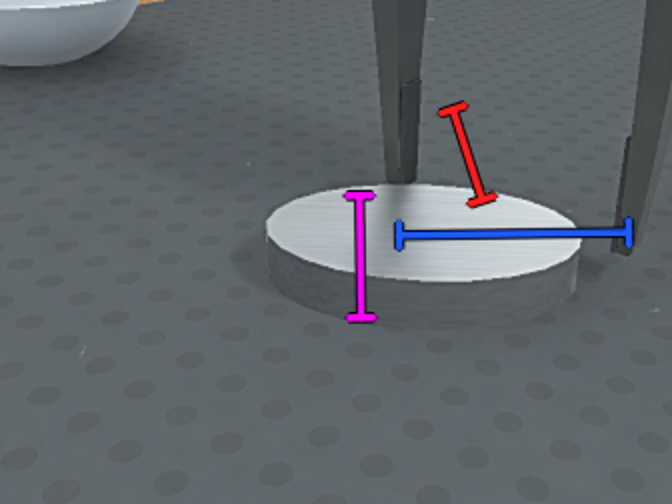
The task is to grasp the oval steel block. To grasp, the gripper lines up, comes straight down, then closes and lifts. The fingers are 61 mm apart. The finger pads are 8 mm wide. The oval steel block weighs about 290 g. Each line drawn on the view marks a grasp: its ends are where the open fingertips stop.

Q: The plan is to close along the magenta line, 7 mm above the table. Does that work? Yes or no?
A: Yes
